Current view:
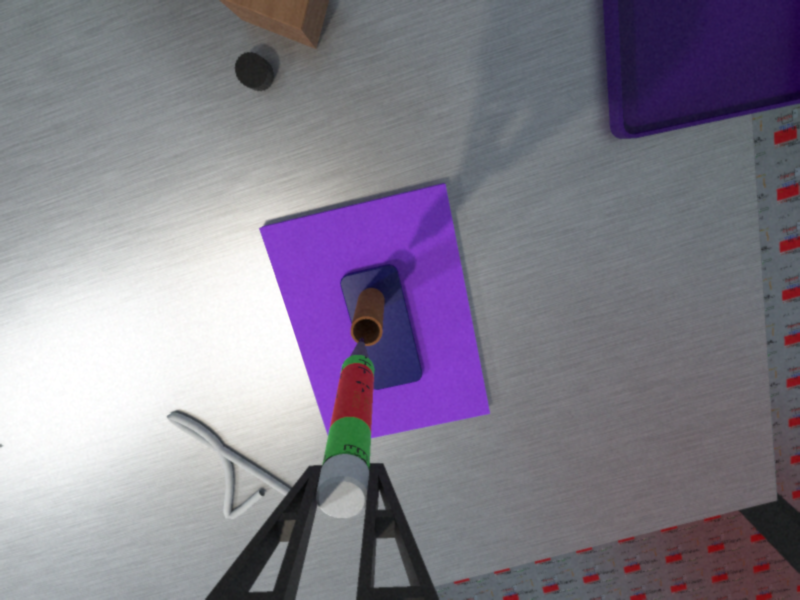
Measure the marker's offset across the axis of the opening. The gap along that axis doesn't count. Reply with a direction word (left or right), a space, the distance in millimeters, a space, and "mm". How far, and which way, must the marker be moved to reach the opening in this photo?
right 1.8 mm
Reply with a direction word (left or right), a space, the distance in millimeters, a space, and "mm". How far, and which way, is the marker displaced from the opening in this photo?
left 1.8 mm
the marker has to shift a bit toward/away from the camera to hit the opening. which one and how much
away, 2.9 mm
